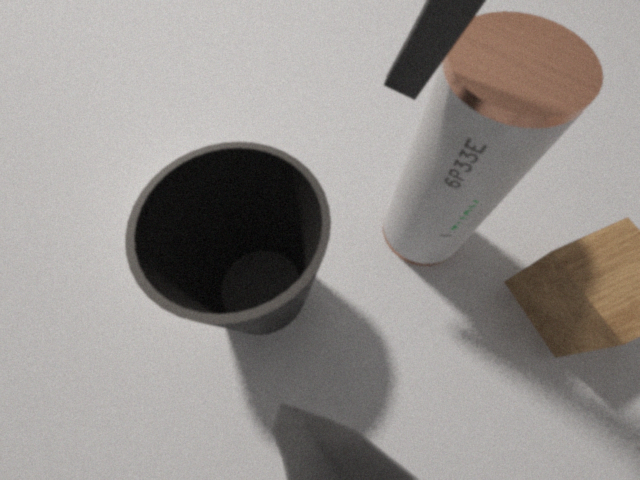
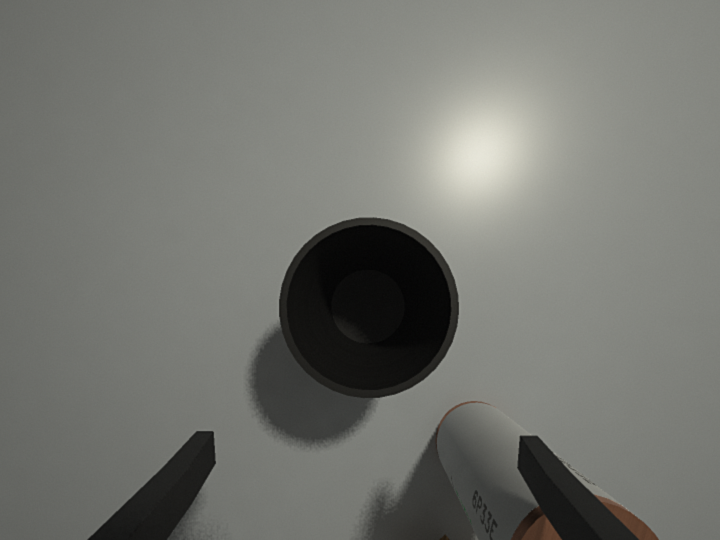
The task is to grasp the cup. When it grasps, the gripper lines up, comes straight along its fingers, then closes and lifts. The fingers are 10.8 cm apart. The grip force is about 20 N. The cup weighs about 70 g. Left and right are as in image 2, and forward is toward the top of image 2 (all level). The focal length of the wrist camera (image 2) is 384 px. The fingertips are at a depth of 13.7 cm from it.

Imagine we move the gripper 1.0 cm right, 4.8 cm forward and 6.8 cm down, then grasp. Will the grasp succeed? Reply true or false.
true

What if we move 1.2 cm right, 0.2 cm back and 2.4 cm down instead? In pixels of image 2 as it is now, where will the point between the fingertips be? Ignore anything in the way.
[393, 434]

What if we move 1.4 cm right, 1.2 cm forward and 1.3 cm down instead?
[401, 404]

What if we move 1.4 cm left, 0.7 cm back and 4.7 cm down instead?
[336, 428]

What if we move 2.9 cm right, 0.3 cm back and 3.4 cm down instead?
[430, 429]

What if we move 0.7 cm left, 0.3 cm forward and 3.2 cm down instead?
[349, 416]

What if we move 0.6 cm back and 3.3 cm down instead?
[365, 435]

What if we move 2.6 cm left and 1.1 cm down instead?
[298, 439]

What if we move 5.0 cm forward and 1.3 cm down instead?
[365, 309]
